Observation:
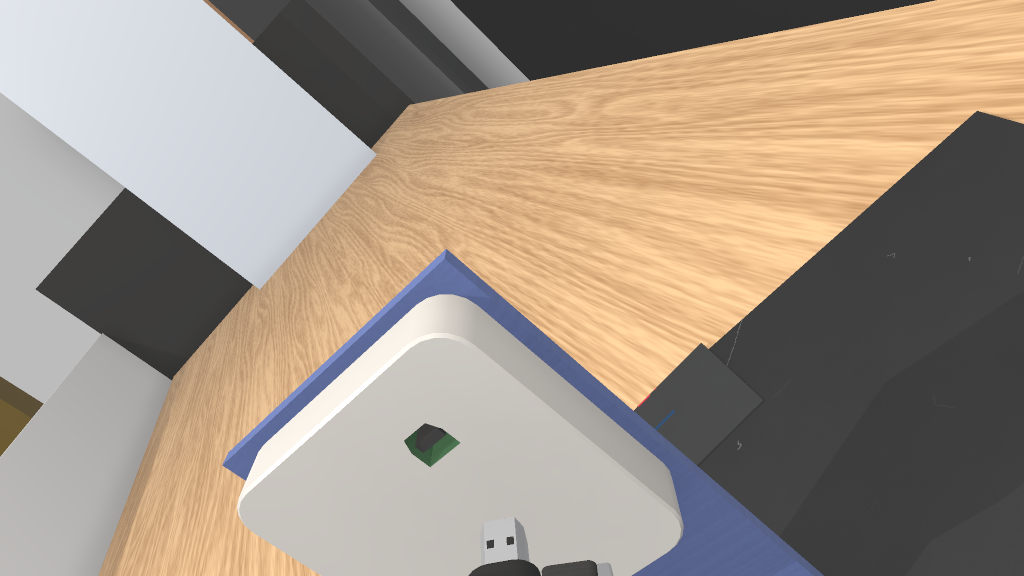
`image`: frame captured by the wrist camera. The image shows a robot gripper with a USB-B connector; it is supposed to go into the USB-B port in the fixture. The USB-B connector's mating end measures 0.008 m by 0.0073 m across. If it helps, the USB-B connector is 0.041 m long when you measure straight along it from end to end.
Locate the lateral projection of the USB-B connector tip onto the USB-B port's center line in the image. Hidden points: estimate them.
(422, 491)
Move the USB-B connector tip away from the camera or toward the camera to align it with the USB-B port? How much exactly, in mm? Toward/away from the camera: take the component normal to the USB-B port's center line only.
toward, 8.5 mm
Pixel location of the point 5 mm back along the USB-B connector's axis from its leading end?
(504, 553)
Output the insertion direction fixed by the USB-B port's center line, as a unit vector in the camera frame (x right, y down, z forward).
[0.01, -0.48, 0.87]
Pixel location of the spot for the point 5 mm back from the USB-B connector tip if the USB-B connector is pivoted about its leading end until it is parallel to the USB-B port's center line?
(502, 553)
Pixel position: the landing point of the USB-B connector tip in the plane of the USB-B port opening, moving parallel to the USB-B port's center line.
(503, 483)
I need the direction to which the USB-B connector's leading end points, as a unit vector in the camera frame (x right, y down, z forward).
[-0.06, -0.49, 0.87]
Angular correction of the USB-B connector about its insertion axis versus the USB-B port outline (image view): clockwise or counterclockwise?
counterclockwise
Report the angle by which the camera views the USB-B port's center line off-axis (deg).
40°
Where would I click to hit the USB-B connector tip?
(502, 532)
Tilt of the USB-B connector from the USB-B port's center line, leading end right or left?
left
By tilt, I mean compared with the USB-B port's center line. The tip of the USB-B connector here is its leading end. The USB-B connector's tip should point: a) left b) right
b
